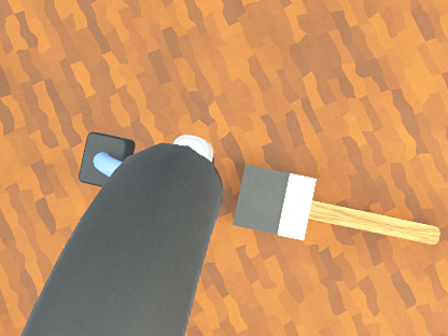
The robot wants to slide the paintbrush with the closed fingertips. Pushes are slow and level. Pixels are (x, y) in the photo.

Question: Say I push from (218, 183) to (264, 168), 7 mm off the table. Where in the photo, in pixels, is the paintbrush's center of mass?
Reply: (311, 209)

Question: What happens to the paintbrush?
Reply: It slides, and turns clockwise by about 10° (seen from above).
